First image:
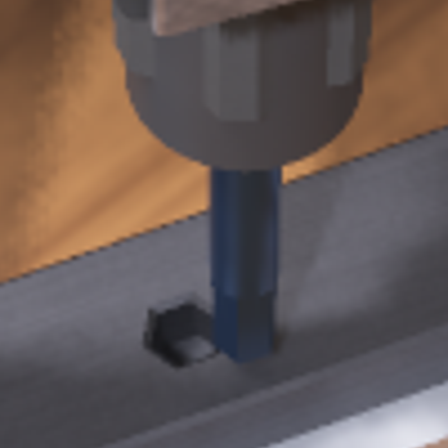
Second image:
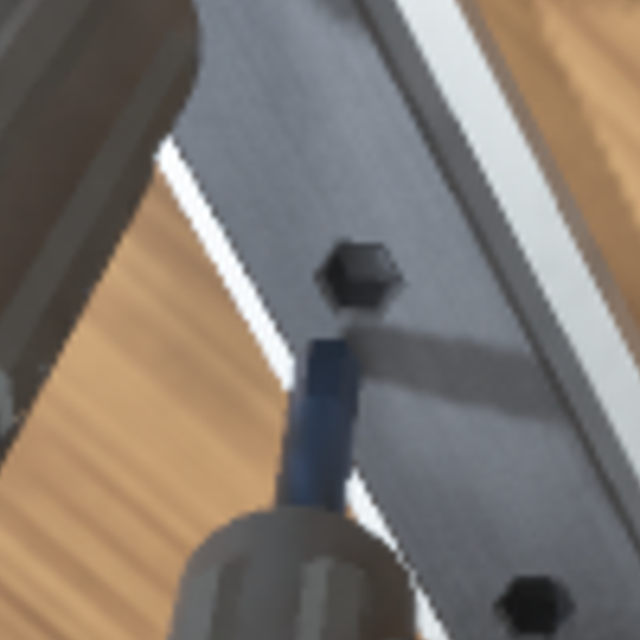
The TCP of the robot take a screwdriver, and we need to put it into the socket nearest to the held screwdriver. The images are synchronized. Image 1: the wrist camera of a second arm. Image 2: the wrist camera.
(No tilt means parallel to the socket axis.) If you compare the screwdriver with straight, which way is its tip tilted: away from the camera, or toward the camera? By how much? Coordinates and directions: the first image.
Toward the camera, 3 degrees
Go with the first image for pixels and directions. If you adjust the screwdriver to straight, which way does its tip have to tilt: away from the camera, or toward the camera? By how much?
Away from the camera, 3 degrees
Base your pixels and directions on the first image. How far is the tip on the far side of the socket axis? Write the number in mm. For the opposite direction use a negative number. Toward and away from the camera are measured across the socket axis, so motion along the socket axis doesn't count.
-3.6
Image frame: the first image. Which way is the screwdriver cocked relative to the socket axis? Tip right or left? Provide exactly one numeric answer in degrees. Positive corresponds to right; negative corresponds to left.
-5
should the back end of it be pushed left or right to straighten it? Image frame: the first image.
left
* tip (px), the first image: (244, 338)
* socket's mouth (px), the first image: (183, 330)
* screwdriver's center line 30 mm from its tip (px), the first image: (244, 115)
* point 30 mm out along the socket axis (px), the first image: (142, 136)
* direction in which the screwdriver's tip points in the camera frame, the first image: [-0.07, 0.42, 0.90]
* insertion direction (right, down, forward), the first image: [0.01, 0.35, 0.94]
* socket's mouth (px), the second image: (359, 280)
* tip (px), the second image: (328, 363)
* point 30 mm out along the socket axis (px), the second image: (300, 451)
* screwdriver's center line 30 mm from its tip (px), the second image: (301, 570)
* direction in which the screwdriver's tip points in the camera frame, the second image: [0.11, -0.62, 0.78]
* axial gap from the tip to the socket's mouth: 3.4 mm
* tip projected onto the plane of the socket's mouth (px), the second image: (334, 345)
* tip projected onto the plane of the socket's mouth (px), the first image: (247, 357)
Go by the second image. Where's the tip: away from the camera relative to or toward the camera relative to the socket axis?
away
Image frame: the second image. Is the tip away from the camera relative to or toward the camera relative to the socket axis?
away
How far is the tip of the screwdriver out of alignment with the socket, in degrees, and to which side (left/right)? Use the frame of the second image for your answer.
6 degrees, left
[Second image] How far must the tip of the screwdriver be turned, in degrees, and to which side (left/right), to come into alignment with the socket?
6 degrees, right
